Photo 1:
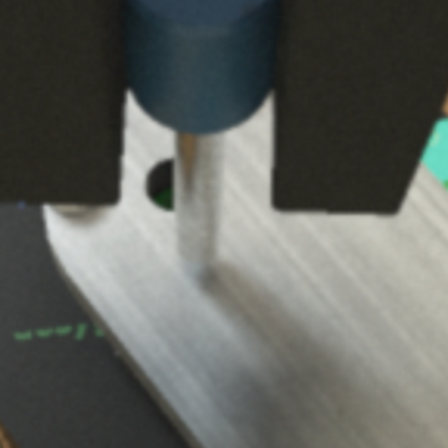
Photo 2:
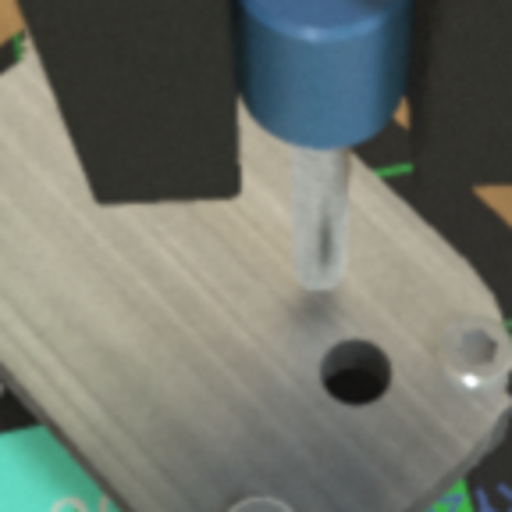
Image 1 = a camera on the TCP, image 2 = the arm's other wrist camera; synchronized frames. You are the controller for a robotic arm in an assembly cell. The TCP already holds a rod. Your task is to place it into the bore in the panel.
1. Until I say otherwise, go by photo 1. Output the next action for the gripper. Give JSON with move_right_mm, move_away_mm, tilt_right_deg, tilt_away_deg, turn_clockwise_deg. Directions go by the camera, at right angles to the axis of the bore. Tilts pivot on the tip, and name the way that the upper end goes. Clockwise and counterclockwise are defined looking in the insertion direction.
{"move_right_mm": -2.0, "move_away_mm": 7.8, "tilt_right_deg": -1, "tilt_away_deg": -2, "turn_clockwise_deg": 0}
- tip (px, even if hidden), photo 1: (198, 245)
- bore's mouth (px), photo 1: (174, 184)
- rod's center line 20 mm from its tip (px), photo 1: (199, 133)
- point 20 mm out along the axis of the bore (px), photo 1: (168, 77)
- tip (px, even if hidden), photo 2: (319, 268)
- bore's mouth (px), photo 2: (356, 372)
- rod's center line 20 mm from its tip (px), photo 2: (320, 144)
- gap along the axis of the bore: 3.1 mm
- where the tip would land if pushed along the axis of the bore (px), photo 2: (318, 286)
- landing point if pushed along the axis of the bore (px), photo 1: (198, 258)
